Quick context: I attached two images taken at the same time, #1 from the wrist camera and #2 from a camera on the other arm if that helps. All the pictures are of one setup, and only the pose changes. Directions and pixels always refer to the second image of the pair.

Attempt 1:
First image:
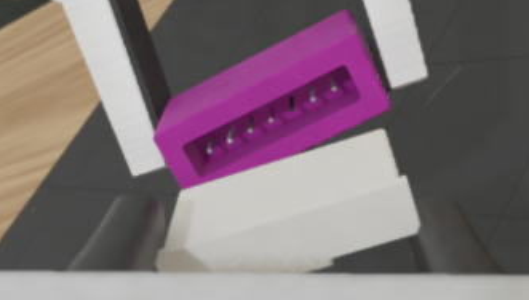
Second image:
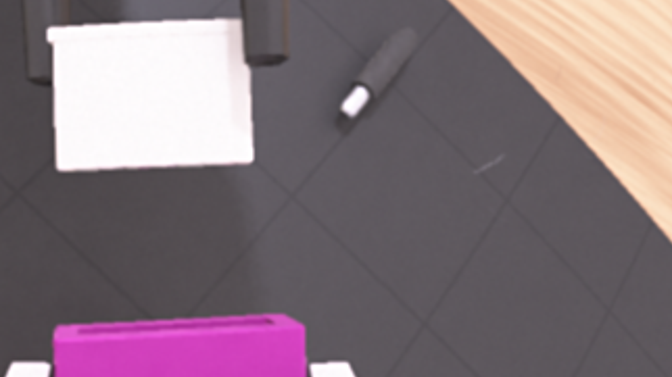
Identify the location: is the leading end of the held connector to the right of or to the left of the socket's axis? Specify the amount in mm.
2 mm left

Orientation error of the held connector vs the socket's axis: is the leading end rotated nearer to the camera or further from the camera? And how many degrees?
0°

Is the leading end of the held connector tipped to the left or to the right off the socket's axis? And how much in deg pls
0°

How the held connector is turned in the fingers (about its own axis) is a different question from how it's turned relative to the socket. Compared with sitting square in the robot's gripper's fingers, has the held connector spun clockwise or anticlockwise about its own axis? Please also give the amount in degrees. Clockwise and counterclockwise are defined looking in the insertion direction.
19° anticlockwise
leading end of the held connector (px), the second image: [155, 166]
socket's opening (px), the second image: [176, 326]
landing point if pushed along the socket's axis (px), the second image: [161, 325]

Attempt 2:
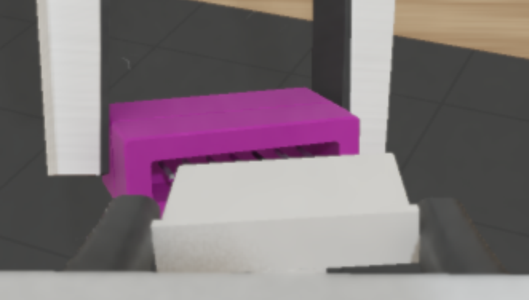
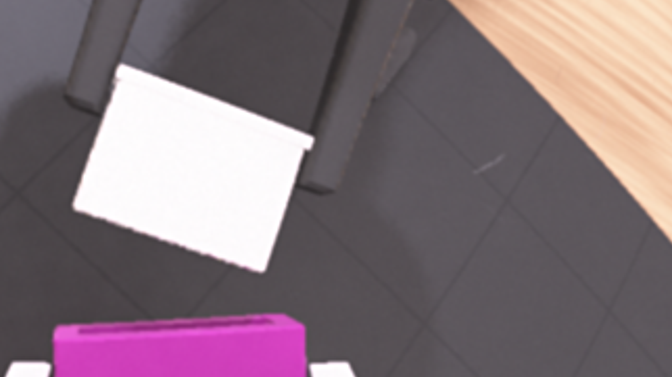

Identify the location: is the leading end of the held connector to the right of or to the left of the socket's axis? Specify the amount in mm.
1 mm left

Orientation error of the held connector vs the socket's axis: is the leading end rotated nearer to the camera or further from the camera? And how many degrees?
5° nearer

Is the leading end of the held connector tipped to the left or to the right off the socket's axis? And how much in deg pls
21° left

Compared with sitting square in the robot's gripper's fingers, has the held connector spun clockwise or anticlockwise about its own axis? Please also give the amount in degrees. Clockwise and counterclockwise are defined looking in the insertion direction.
4° anticlockwise
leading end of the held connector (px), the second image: [167, 240]
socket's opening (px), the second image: [176, 326]
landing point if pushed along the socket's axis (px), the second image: [171, 329]
